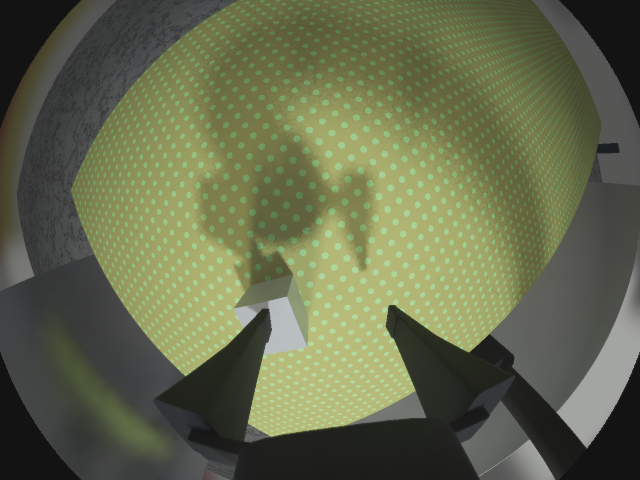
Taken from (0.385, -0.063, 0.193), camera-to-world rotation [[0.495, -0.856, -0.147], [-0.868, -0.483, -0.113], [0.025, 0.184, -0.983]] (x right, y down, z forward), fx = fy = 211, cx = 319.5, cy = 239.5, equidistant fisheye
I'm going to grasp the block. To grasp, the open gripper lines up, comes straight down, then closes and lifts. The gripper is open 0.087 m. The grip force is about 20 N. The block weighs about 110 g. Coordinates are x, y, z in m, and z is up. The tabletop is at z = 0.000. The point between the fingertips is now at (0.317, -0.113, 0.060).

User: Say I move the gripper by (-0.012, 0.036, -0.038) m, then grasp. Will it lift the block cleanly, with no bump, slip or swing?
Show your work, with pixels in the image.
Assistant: Open fingertips: (238, 288) and (333, 289)
Their height above the table: 0.022 m
Way in: clear.
The fingers overlap it by 0.028 m from their tips.
Width at the pads: 0.046 m
Once gripped, the pads press on it head-on.
Weight: about 110 g
Center of mass: (275, 314), 0.023 m horizontally from the middle of where it's gripped
The pads can hold that.
Answer: Yes.
